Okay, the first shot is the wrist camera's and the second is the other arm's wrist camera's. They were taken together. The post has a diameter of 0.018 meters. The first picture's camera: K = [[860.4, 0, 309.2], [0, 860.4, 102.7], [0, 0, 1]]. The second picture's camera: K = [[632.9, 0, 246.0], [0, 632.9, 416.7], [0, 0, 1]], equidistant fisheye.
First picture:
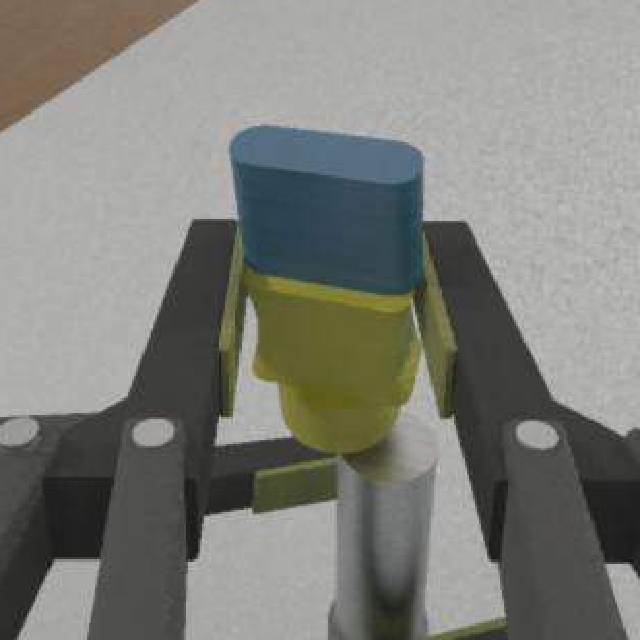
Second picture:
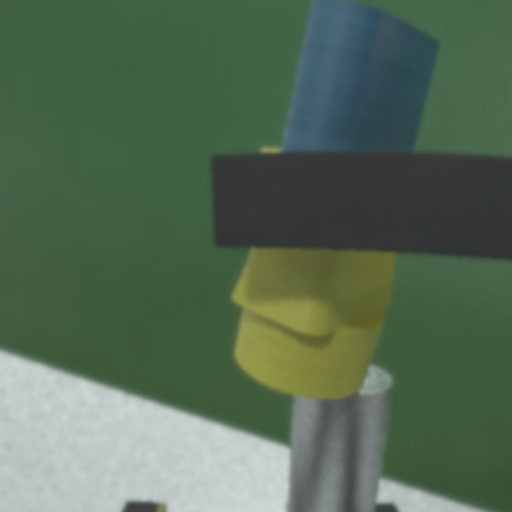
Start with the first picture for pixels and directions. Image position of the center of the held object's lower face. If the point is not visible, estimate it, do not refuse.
(340, 400)
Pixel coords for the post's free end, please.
(387, 443)
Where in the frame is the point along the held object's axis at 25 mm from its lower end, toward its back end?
(334, 306)
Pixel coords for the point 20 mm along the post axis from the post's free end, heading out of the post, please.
(391, 354)
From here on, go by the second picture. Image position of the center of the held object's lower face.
(300, 365)
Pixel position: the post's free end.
(344, 376)
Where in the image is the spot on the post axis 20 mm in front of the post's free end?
(353, 268)
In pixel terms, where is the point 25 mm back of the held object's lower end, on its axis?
(335, 225)
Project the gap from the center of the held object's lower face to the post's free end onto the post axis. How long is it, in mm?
4 mm
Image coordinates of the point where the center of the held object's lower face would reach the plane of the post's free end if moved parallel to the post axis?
(298, 386)
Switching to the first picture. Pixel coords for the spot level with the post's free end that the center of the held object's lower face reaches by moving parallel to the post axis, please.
(339, 417)
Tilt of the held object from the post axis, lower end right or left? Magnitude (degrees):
3° right
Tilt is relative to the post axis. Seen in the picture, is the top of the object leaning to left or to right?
left
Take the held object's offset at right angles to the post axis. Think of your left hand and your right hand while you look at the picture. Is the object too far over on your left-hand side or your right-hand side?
It's too far over on the left-hand side.
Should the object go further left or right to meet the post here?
right
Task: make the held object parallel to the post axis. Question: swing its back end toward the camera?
No
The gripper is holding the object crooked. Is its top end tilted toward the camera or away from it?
toward
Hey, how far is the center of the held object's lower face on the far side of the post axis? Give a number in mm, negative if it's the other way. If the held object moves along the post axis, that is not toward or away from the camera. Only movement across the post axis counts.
6
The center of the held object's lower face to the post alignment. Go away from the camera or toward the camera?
Toward
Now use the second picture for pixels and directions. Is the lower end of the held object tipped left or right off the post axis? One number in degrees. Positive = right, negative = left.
-10
